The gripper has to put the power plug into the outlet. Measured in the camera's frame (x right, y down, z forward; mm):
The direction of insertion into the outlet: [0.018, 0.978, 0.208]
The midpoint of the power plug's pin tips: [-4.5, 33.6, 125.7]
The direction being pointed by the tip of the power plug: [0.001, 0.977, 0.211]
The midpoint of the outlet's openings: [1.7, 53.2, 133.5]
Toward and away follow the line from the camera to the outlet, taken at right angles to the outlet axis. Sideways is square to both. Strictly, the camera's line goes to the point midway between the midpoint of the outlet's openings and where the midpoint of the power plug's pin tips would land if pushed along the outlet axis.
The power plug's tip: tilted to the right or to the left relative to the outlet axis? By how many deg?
left, 1°
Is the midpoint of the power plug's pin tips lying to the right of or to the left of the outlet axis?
left
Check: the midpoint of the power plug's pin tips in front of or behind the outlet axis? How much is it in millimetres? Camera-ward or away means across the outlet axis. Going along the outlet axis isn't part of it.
in front, 3 mm
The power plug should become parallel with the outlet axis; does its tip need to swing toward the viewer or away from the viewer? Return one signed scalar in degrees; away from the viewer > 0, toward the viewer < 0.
0
